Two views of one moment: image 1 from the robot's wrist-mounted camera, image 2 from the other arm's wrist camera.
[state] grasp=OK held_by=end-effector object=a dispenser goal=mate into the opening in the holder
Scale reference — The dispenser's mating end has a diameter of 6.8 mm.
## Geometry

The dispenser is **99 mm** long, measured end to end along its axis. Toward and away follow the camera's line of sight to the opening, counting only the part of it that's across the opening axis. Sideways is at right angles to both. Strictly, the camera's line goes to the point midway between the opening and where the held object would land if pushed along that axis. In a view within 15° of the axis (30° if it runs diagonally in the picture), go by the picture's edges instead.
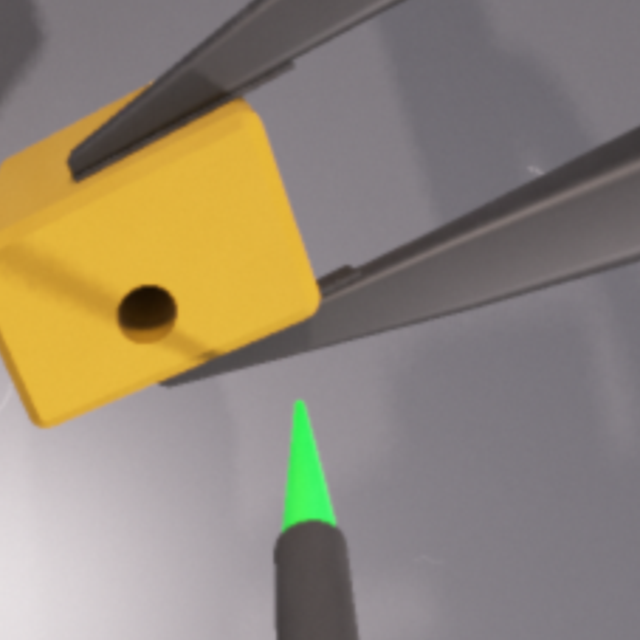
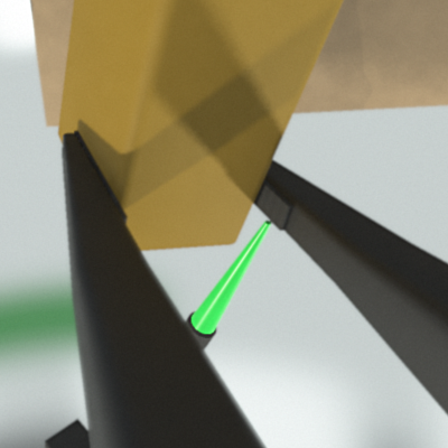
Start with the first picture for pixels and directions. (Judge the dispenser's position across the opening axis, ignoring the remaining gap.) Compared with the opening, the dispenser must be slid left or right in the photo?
Left
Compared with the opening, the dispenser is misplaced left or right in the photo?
Right
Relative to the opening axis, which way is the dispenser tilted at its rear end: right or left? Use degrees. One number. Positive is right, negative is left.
-6
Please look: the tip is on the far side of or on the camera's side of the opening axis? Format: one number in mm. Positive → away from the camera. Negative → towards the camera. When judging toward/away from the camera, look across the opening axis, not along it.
21
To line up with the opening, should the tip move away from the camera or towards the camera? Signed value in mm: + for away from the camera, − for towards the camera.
-21
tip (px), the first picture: (299, 404)
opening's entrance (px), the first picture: (146, 314)
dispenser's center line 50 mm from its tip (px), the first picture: (310, 554)
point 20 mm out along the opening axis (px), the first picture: (151, 353)
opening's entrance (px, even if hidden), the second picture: (151, 182)
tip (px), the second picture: (268, 222)
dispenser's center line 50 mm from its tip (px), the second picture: (201, 326)
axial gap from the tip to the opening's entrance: 0 mm
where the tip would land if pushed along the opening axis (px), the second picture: (268, 221)
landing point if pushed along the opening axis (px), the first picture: (299, 404)
